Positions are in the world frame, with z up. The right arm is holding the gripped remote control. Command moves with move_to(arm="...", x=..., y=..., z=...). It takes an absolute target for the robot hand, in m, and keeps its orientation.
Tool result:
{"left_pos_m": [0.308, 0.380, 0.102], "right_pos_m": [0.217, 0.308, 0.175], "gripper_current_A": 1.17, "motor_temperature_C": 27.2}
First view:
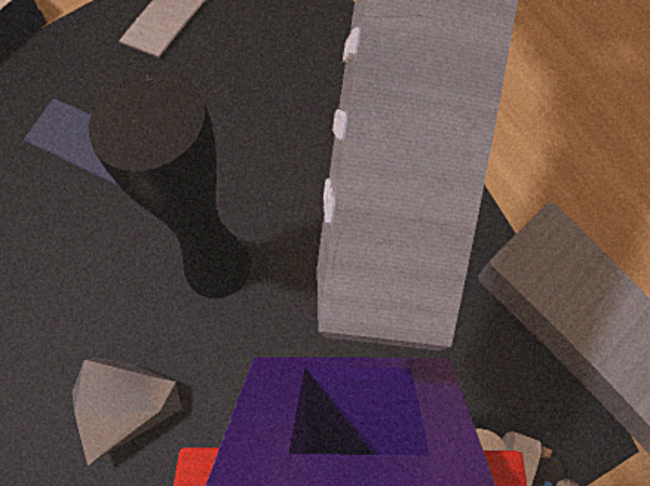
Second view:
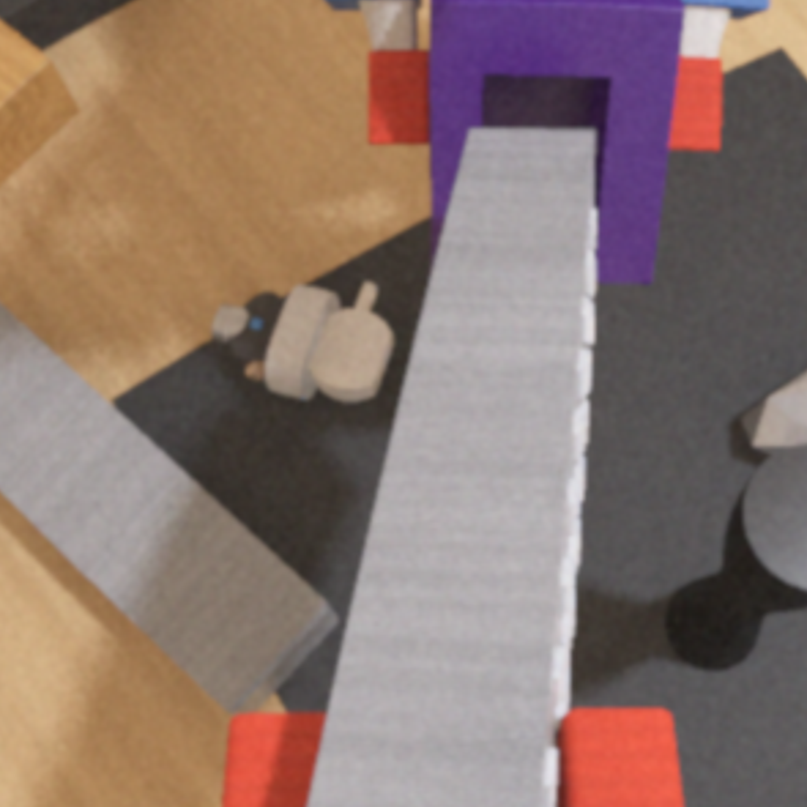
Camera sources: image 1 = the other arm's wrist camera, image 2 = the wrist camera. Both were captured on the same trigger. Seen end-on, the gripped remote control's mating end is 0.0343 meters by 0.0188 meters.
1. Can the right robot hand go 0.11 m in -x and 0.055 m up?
move_to(arm="right", x=0.107, y=0.308, z=0.230)
